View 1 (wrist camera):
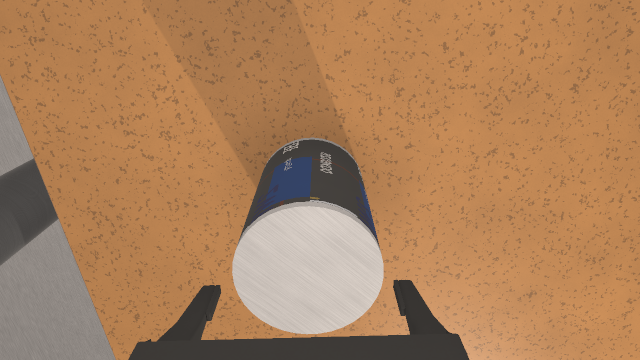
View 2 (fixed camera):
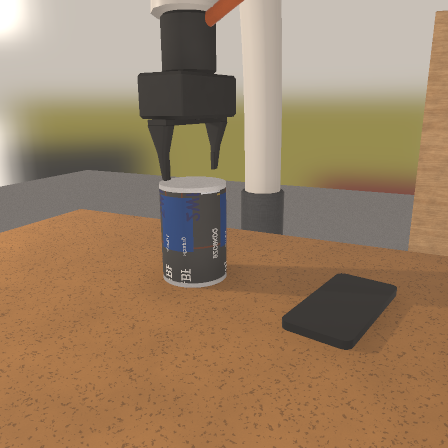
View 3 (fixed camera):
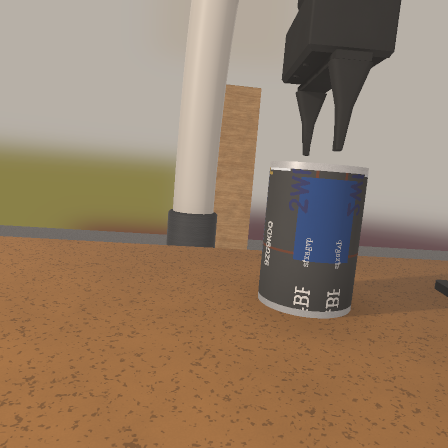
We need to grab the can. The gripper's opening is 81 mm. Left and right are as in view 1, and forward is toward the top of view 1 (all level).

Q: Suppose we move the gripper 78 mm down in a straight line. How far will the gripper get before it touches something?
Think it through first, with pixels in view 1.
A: Path of the gripper's tip: (306, 285) to (310, 211)
Height above the table: 118 mm to 40 mm
After 63 mm, the body of the gripper hits the can at (383, 275).
Answer: About 63 mm
